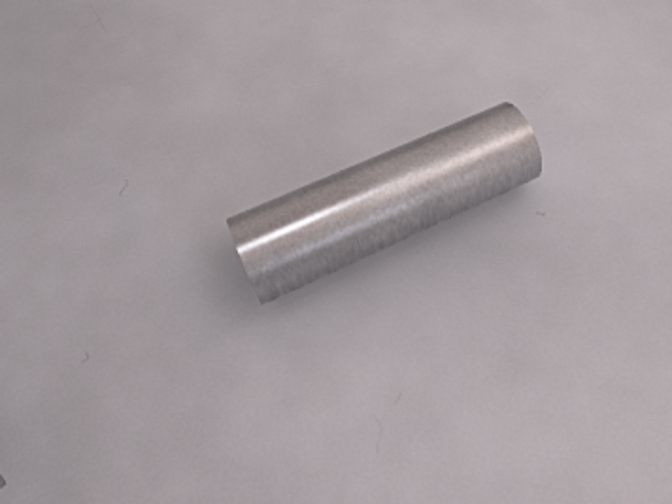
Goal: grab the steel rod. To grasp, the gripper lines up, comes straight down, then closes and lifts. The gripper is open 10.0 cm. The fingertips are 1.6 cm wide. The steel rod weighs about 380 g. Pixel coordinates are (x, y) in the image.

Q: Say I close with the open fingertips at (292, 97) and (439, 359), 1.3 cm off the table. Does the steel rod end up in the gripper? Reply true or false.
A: true
